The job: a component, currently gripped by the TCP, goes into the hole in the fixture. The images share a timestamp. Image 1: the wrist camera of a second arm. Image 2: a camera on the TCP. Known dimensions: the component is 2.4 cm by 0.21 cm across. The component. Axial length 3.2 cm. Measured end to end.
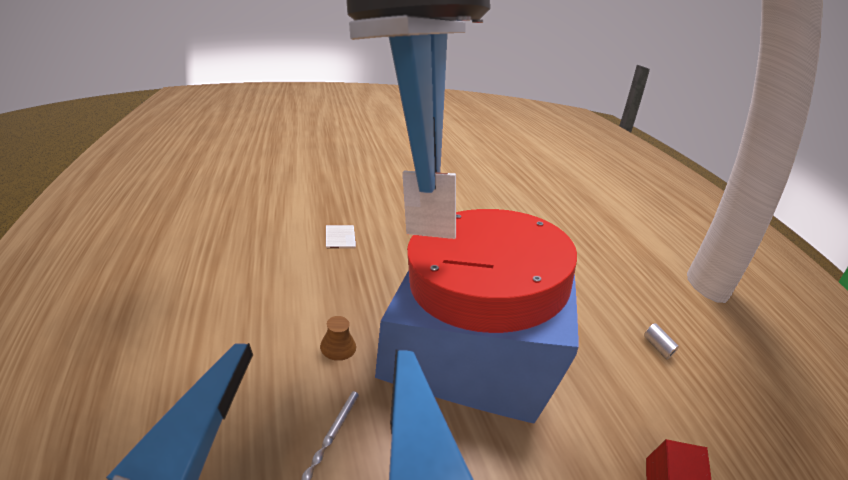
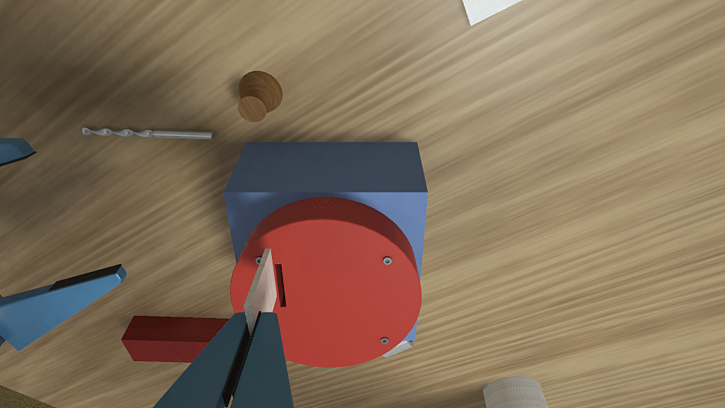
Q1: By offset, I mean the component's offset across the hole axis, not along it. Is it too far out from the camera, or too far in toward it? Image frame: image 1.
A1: Too far out from the camera, 5 mm.

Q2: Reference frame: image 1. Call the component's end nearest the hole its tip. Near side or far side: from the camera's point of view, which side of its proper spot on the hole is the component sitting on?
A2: Far side

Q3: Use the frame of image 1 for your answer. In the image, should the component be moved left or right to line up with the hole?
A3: Right

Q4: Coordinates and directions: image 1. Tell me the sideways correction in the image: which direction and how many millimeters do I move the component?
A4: Right, 18 mm
